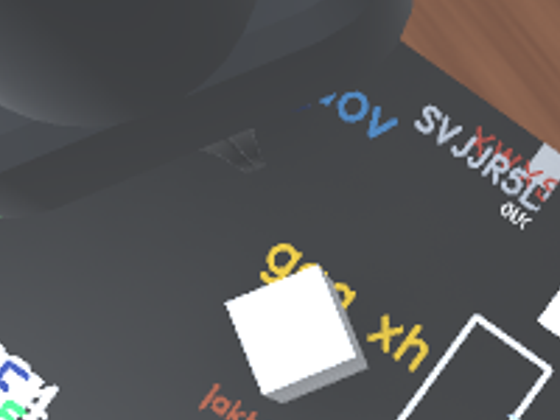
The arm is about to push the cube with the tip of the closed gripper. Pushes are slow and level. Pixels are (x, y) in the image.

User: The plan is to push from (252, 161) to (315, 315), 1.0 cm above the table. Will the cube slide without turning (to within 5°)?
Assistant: No
